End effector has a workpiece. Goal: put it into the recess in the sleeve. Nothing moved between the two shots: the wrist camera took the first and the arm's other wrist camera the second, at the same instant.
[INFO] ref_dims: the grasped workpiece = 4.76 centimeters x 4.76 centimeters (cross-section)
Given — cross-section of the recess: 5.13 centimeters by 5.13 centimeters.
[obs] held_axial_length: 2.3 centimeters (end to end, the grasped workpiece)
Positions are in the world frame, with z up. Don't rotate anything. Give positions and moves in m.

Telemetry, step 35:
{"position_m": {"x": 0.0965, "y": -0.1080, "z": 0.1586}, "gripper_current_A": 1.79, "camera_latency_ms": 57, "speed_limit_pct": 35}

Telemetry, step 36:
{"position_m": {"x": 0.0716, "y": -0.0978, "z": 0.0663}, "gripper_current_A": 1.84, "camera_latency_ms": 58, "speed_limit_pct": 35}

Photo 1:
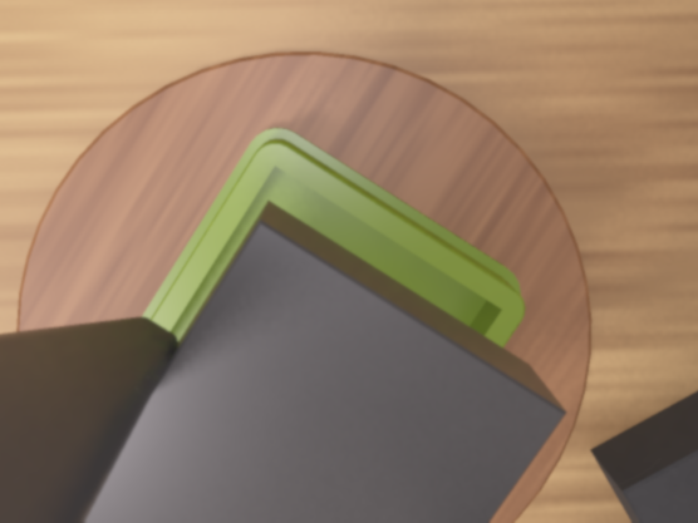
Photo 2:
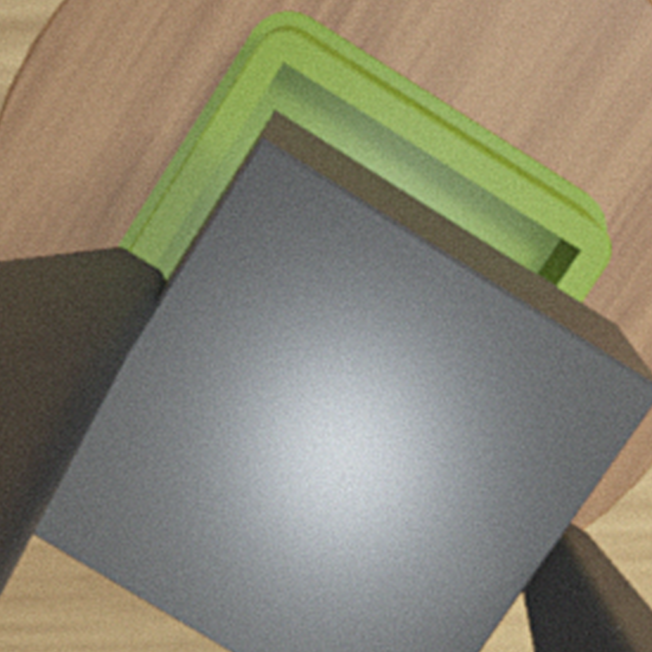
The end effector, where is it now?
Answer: {"x": 0.0716, "y": -0.0978, "z": 0.0663}
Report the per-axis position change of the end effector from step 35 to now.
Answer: {"x": -0.0249, "y": 0.0102, "z": -0.0923}
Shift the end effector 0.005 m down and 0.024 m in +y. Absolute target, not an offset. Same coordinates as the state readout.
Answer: {"x": 0.0716, "y": -0.0738, "z": 0.0613}
